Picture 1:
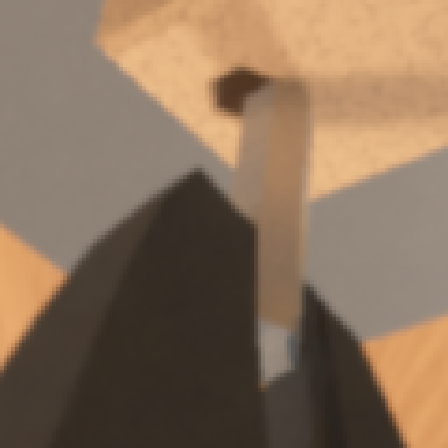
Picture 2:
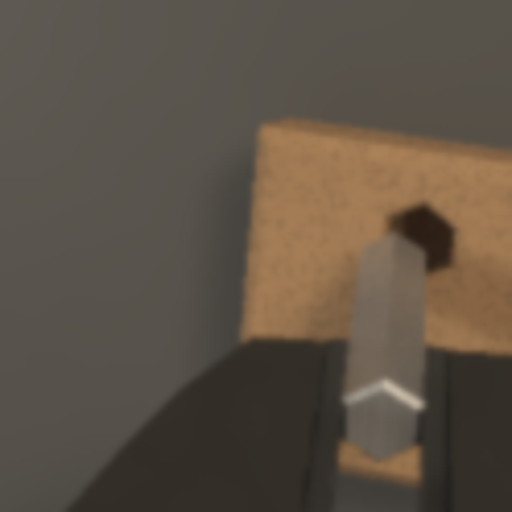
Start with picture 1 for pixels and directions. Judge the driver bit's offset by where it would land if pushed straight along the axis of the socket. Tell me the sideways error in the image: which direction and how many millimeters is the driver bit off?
Right, 4 mm
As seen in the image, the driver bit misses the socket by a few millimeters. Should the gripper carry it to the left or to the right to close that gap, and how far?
To the left, 4 mm
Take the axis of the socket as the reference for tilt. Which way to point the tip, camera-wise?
Toward the camera.
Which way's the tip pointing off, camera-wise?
Away from the camera.
